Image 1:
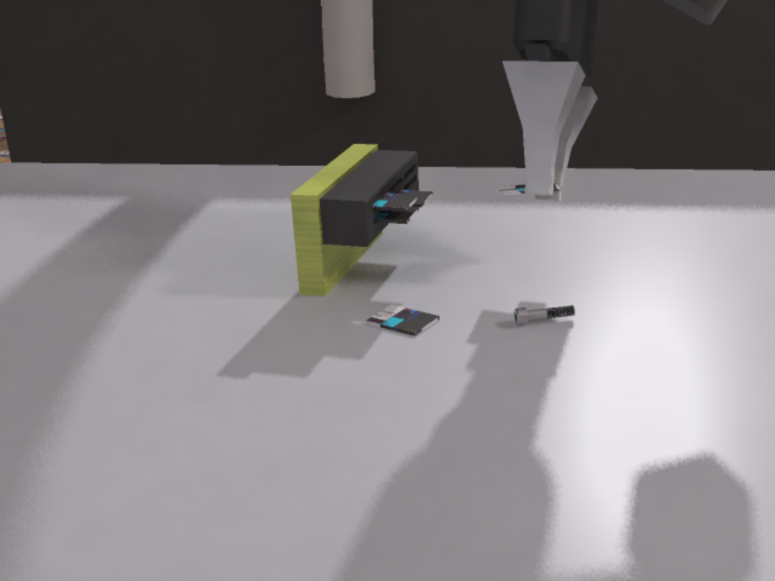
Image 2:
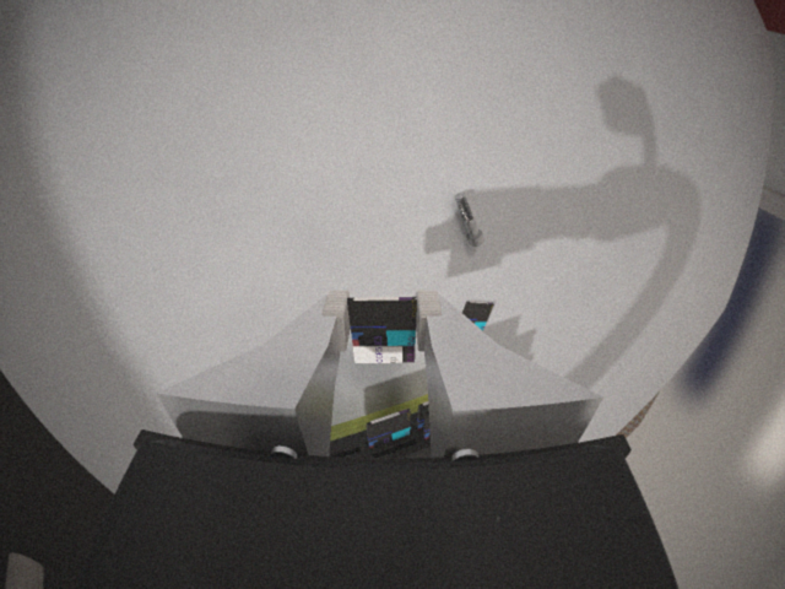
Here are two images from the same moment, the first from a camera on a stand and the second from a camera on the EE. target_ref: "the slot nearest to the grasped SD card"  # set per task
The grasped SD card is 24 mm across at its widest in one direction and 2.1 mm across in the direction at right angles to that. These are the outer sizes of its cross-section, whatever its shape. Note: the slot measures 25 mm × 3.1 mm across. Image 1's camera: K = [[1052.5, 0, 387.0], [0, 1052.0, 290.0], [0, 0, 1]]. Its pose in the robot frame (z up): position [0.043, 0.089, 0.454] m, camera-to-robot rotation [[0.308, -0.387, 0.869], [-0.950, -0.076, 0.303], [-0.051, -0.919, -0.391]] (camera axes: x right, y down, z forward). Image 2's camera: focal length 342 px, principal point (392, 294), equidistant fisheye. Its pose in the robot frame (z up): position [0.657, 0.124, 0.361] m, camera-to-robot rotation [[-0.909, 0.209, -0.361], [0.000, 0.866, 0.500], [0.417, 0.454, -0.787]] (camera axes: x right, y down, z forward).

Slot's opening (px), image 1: (395, 185)
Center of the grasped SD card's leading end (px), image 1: (502, 190)
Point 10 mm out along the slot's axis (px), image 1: (411, 186)
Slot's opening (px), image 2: (394, 448)
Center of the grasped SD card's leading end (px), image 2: (384, 361)
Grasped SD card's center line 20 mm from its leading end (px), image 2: (383, 324)
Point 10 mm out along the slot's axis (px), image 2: (394, 437)
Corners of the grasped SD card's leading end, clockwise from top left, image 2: (355, 359), (414, 358), (414, 362), (355, 363)
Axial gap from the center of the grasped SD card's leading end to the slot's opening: 63 mm
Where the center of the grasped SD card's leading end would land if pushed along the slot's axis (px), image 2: (386, 449)
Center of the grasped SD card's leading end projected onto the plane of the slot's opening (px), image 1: (397, 185)
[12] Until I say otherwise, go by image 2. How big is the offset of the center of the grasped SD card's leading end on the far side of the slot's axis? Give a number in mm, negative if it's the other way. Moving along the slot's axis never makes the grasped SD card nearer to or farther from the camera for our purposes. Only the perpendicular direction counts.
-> -1
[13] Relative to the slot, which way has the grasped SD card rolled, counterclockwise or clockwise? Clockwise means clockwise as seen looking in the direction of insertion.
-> Clockwise
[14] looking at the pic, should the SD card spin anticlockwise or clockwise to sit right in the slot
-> anticlockwise
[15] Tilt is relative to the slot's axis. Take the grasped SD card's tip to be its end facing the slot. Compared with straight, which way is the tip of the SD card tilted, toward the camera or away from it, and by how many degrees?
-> Away from the camera, 7°
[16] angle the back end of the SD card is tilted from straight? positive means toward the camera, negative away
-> +7°
